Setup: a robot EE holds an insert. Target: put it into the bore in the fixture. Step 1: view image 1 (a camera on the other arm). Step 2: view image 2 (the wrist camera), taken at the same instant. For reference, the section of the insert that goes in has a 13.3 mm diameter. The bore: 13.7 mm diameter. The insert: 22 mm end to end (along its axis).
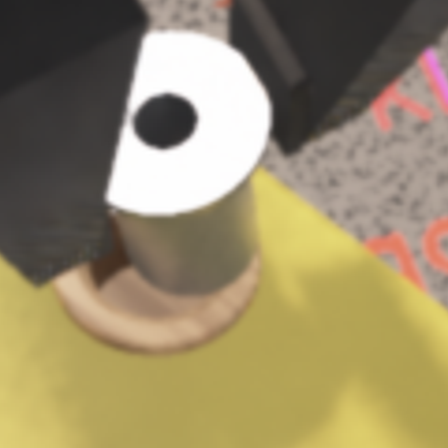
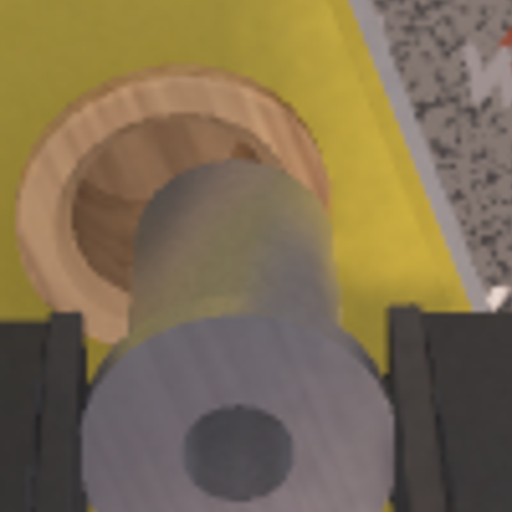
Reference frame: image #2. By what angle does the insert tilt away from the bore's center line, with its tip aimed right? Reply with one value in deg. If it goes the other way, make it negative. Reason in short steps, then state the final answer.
Tip at [233, 249]
20 mm back along its center line: [237, 433]
If it were straight, that would be at [286, 437]
The difference has a component of 46.3 px left
At about 17.68 px/mm, that's 46.3 / 17.68 = 2.6 mm
Its rear end leans asin(2.6 / 20) = 7° that way, so its tip points right
=> 7
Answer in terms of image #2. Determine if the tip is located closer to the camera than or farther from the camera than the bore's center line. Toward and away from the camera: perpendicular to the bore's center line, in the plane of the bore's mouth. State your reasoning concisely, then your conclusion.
Image #2: tip at [233, 249], bore at [176, 221]
Image #1: tip at [193, 236], bore at [155, 251]
Let g be the gap along the axis, d the offset away from image #2's camera, and s the offset to the right in image #2
s ≈ 3.2 mm
In image #2 it looks 2.7 mm out along the axis: 0.53 g + 0.85 d - 0.02 s = 2.7
In image #1 it looks 1.5 mm out along the axis: 0.5 g - 0.67 d + 0.55 s = 1.5
Solving: g = 2.1 mm, d = 1.9 mm
=> farther
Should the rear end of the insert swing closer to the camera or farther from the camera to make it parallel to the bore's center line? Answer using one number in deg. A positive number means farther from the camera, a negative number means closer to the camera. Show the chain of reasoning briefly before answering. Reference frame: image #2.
Tip at [233, 249]
20 mm back along its center line: [237, 433]
If it were straight, that would be at [286, 437]
The difference has a component of 14.6 px closer to the camera
At about 14.5 px/mm, that's 14.6 / 14.5 = 1.0 mm
Its rear end leans asin(1.0 / 20) = 3° that way, so its tip points farther from the camera
=> 3
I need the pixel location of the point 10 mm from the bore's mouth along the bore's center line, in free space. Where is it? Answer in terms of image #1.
[155, 199]
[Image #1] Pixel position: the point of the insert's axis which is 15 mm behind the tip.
[174, 160]
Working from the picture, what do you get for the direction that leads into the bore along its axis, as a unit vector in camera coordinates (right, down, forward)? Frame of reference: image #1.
[0.00, 0.43, 0.90]
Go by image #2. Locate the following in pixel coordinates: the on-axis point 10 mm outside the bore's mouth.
[196, 305]
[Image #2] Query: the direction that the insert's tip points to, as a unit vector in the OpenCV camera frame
[0.00, -0.34, 0.94]
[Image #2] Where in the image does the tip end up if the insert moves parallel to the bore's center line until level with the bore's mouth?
[229, 232]
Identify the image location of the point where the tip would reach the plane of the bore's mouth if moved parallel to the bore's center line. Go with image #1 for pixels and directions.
[192, 247]
